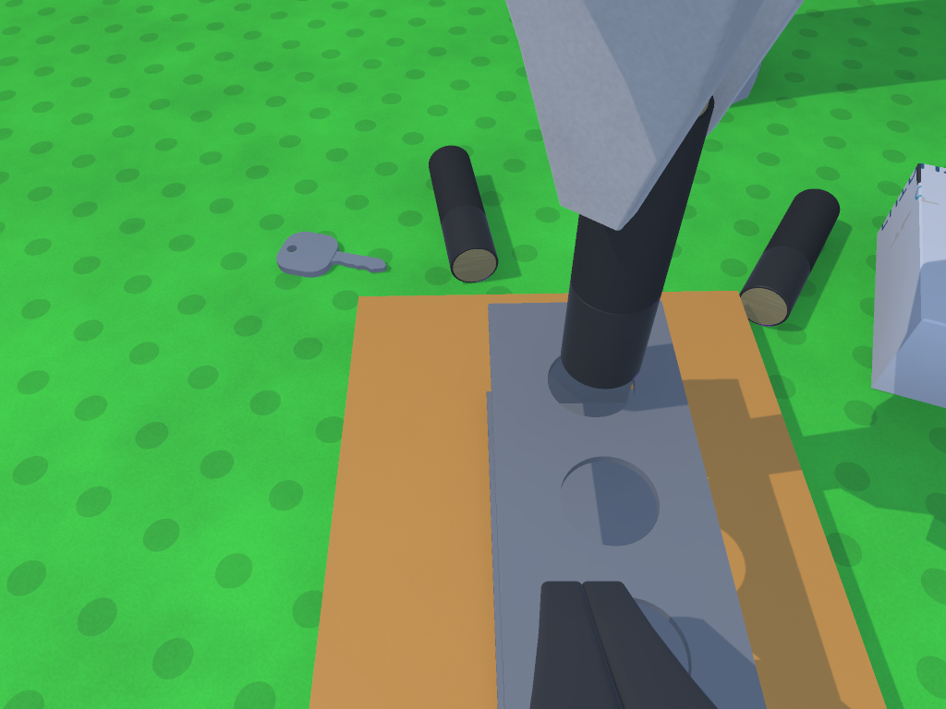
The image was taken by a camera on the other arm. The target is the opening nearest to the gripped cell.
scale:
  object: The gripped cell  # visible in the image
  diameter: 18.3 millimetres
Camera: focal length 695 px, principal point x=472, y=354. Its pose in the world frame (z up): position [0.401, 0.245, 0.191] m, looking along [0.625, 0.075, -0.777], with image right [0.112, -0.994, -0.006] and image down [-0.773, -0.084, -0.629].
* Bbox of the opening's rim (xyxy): [547, 347, 635, 417]
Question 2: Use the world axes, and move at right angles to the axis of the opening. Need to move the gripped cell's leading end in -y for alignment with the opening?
No
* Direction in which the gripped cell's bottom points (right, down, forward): [0.01, 0.63, 0.77]
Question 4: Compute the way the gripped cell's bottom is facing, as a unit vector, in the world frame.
[0.00, -0.01, -1.00]
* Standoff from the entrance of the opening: 10 mm
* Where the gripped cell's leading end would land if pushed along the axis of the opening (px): x=595, y=383
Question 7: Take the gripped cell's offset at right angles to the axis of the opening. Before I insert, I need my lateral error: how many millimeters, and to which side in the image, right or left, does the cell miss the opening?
1 mm, right
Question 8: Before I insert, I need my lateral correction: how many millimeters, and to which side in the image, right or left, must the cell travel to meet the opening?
1 mm, left
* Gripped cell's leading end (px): x=600, y=357
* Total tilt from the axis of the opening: 1°
